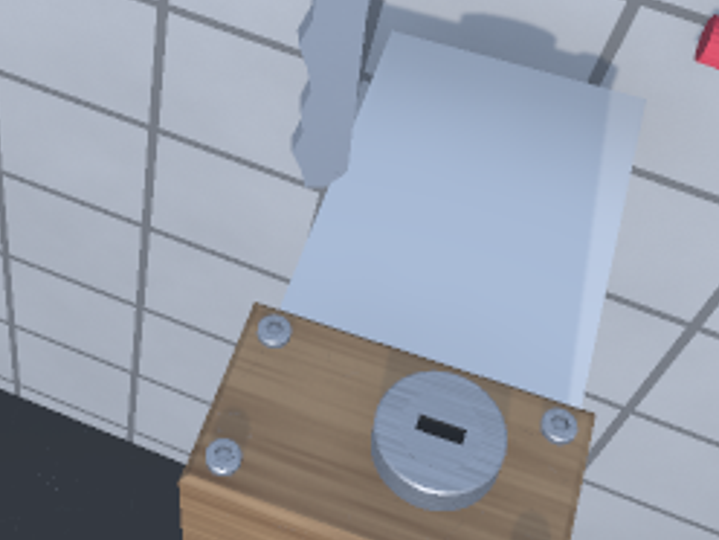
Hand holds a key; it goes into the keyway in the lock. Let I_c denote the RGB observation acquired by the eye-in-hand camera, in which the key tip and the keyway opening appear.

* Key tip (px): (314, 180)
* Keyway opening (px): (440, 429)
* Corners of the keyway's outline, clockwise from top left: (419, 413), (466, 429), (462, 445), (415, 429)
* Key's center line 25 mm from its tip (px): (327, 24)
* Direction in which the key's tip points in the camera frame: [0.00, 0.65, 0.76]
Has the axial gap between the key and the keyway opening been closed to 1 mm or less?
No
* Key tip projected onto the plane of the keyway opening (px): (290, 456)
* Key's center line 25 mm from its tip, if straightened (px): (327, 24)
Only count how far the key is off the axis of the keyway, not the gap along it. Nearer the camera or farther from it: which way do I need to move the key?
Farther from it.
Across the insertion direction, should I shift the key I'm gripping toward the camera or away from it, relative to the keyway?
I should shift it away from the camera.
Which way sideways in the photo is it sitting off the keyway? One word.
left
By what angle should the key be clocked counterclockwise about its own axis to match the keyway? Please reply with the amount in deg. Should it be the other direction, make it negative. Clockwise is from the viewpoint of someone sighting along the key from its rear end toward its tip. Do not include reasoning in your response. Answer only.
-21
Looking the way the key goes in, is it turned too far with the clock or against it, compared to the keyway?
Against it
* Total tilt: 0°
